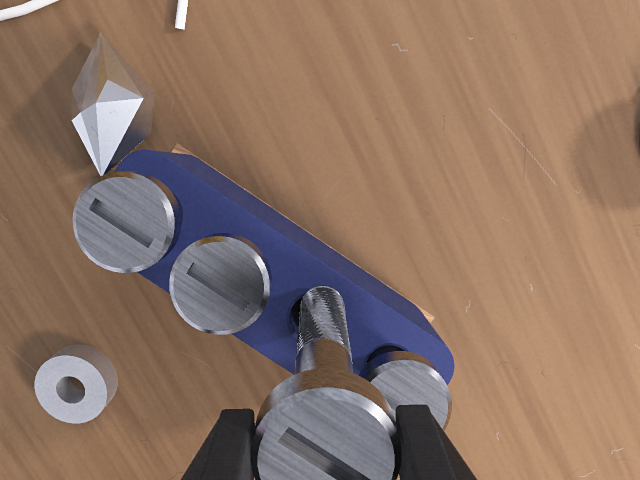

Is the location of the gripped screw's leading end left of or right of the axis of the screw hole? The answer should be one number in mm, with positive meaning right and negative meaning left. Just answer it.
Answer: 3.3
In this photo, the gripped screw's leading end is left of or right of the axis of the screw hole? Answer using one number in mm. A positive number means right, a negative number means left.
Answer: 3.3
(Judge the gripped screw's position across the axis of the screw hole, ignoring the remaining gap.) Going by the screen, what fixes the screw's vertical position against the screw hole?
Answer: Bring it lower
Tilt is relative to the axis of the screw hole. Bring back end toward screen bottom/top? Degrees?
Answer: Toward screen top, 5°
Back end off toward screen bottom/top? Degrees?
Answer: Toward screen bottom, 5°
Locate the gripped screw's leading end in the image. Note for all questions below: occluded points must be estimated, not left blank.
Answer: [322, 305]
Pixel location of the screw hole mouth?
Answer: [313, 318]
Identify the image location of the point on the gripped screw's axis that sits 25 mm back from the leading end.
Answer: [322, 331]
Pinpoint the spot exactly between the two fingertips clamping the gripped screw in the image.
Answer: [325, 434]
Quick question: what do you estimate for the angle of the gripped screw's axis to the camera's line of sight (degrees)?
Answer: 19
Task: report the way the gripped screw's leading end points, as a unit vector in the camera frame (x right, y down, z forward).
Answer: [0.00, -0.21, 0.98]
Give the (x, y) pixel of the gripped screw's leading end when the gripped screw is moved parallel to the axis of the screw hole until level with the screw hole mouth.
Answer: [322, 303]
